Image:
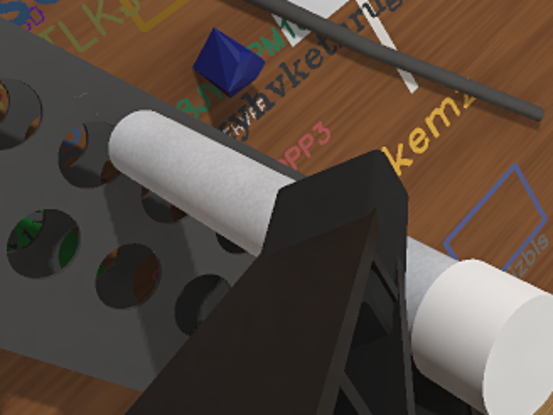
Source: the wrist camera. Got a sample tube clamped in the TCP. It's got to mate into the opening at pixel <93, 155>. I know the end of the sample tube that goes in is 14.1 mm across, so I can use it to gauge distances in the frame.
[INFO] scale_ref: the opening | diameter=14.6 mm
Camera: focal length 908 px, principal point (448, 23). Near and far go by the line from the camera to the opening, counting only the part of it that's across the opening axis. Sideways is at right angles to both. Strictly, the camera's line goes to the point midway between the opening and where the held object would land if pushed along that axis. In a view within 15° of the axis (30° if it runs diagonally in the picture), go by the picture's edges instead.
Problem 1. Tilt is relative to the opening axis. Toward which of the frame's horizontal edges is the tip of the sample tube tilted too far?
Toward the top edge
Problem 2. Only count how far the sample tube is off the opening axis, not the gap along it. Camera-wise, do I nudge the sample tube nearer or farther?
nearer
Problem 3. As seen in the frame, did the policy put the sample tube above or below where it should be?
Above
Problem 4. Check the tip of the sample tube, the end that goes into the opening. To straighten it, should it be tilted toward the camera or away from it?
Away from it
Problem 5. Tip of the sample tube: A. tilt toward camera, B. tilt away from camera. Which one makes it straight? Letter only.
B
